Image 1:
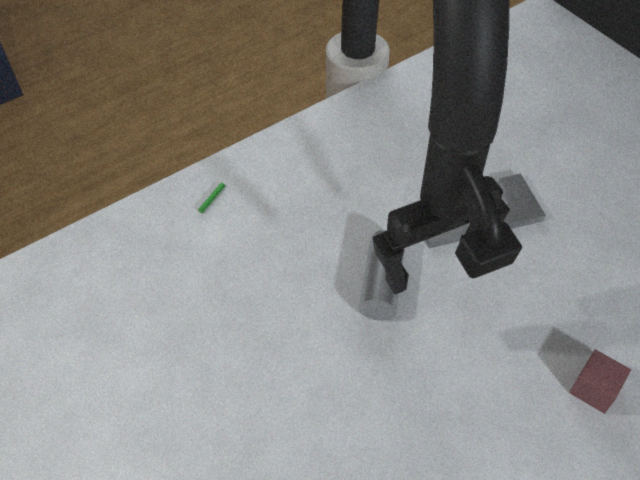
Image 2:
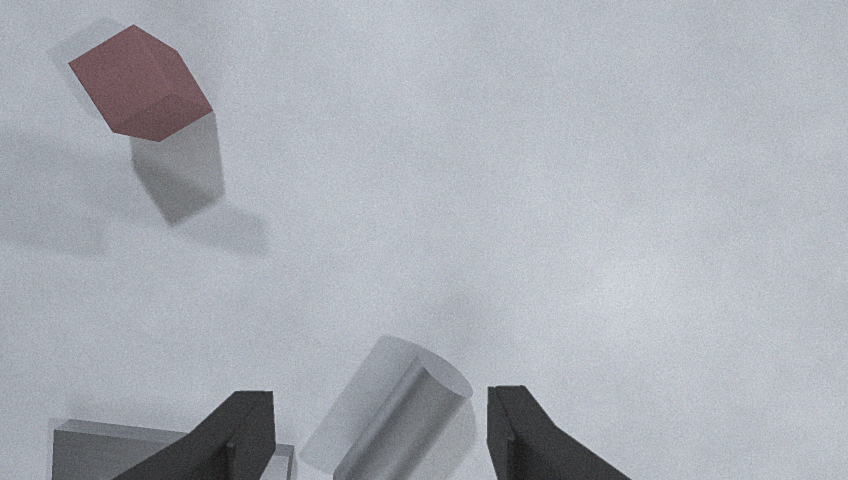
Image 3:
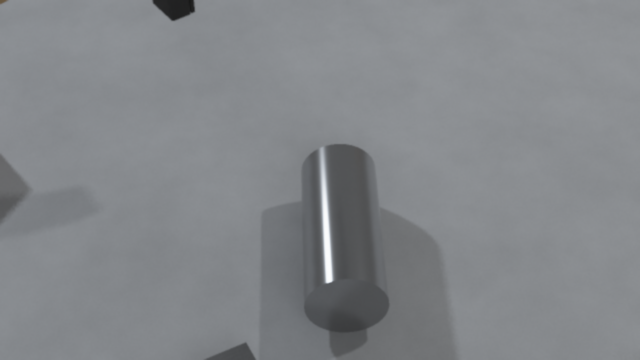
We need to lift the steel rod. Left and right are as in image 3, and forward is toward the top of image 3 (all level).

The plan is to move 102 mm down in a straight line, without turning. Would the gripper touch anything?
No
